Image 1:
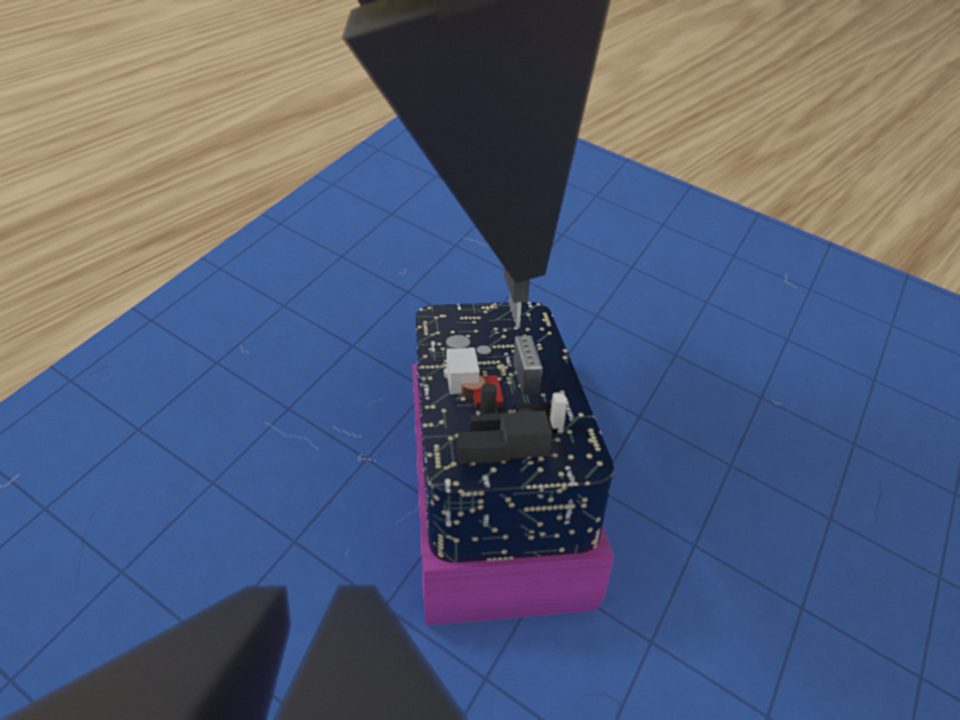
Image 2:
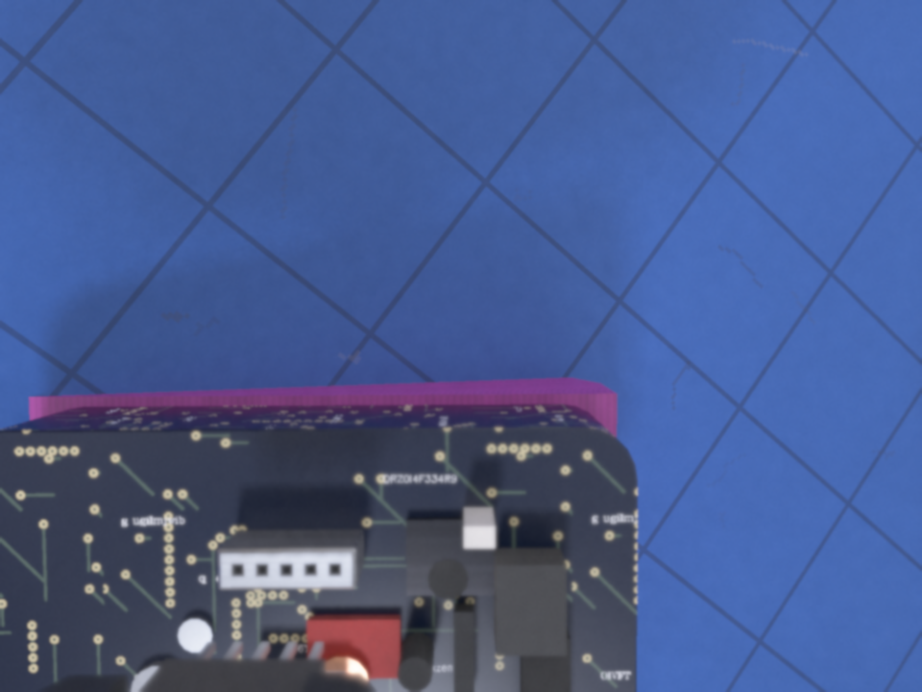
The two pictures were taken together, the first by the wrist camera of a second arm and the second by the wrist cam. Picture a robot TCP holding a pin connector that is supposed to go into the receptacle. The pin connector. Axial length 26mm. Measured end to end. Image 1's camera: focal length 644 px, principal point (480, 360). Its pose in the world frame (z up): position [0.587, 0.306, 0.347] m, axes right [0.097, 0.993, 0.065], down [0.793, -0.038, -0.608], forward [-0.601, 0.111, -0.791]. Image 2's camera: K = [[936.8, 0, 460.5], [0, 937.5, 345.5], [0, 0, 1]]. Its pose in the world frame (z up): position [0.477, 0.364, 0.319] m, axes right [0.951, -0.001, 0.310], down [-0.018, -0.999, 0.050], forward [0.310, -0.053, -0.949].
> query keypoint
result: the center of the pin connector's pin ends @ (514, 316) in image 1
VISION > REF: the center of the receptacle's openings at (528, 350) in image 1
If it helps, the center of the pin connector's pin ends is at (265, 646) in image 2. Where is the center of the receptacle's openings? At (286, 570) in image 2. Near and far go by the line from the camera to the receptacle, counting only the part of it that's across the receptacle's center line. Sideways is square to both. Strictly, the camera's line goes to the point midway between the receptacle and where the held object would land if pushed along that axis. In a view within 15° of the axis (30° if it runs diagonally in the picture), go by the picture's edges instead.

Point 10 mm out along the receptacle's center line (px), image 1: (531, 316)
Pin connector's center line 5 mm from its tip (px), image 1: (515, 297)
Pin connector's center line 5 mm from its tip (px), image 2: (252, 667)
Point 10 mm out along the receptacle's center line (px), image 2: (266, 601)
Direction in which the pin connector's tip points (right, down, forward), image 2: [0.02, -0.06, 1.00]
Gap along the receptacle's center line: 10.2 mm
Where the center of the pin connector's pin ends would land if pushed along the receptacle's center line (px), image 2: (285, 609)
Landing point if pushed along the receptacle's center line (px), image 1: (511, 351)
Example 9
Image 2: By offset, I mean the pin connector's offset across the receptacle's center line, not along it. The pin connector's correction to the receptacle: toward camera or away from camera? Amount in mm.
Toward camera, 3.7 mm.
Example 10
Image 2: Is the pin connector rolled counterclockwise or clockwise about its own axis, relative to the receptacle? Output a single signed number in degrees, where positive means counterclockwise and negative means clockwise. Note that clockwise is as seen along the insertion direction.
0
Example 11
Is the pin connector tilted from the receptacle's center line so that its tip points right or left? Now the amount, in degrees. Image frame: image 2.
Right, 1°
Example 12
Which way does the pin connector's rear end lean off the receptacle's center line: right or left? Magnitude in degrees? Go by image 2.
Left, 1°
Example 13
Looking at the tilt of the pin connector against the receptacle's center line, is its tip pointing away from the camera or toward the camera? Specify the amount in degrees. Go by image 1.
Toward, 1°
